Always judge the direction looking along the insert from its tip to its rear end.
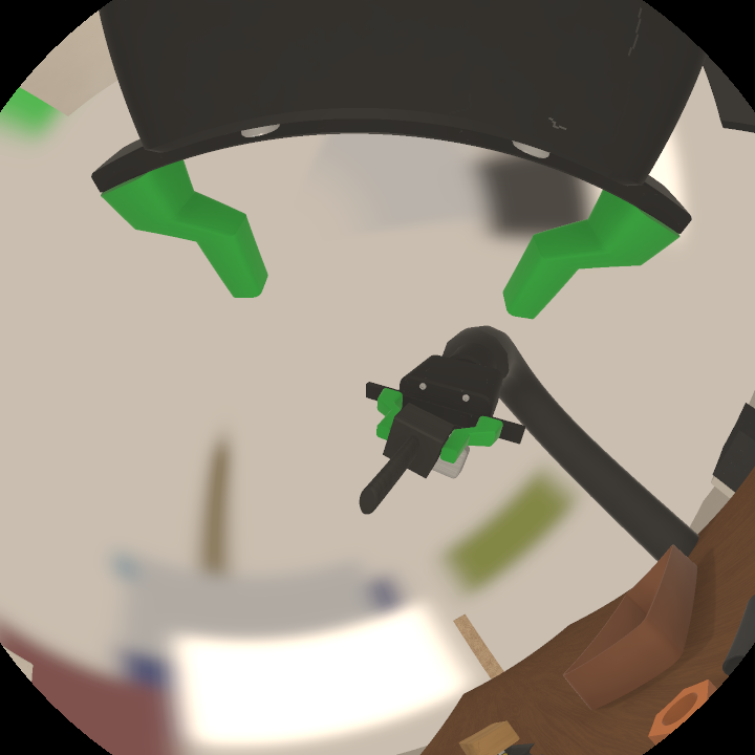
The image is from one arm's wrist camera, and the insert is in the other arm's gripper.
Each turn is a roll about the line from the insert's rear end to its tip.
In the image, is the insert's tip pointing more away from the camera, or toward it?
Toward
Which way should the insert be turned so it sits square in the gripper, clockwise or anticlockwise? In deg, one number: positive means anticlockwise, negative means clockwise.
+12
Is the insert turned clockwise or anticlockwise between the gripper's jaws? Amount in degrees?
12 degrees clockwise
